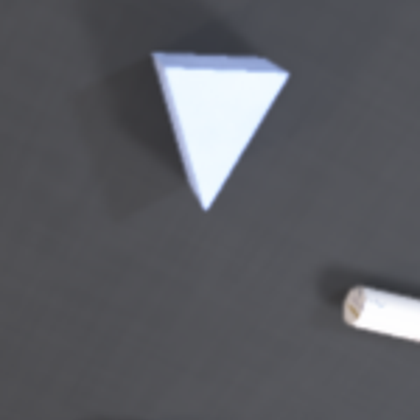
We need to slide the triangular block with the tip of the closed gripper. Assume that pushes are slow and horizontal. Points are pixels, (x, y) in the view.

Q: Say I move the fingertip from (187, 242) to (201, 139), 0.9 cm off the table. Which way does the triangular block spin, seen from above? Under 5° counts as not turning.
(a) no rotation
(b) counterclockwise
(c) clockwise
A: a
